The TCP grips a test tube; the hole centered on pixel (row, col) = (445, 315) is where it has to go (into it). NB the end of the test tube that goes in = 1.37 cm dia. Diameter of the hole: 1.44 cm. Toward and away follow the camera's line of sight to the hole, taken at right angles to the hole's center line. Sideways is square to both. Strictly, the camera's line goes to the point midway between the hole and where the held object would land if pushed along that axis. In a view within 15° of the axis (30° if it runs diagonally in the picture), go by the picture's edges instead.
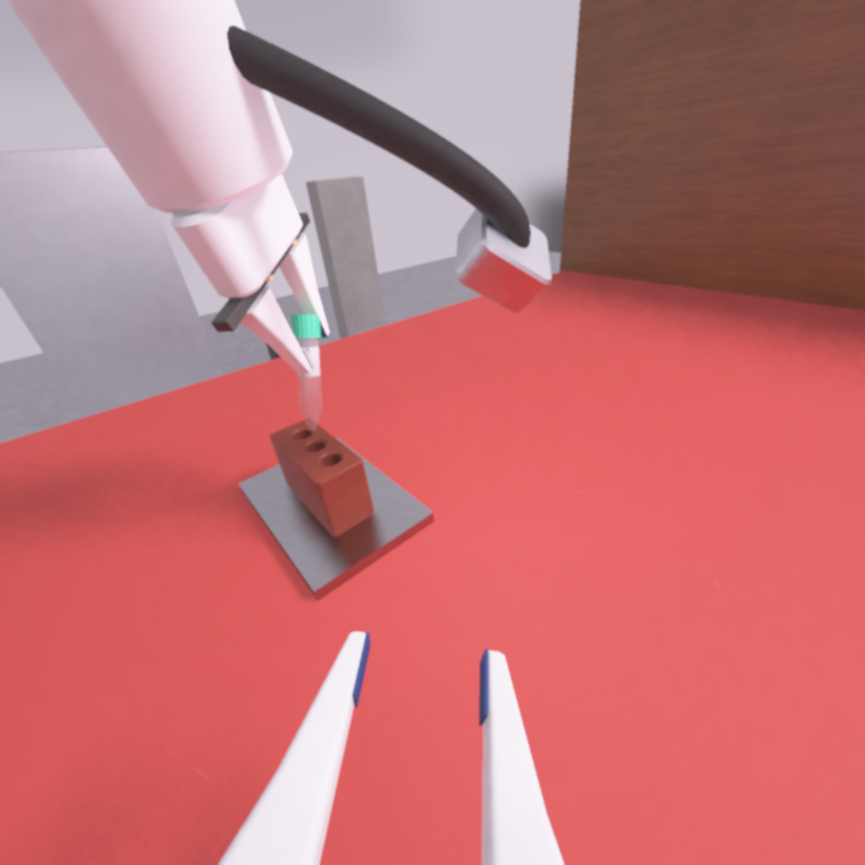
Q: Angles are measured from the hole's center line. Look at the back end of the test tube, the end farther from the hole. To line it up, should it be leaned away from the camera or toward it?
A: Toward it
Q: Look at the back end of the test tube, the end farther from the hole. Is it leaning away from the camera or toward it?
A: Away
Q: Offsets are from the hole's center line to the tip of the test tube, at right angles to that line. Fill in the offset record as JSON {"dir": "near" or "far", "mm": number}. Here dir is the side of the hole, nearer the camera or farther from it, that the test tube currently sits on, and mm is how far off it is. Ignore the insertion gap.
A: {"dir": "near", "mm": 14}
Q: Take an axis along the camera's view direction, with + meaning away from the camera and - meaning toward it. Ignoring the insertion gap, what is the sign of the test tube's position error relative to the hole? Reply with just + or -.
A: -
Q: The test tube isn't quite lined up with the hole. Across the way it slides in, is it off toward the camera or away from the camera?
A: toward
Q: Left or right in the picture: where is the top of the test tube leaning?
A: Right
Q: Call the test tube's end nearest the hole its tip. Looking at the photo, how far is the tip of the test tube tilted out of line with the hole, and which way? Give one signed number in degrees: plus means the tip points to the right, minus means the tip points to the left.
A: -12.1°
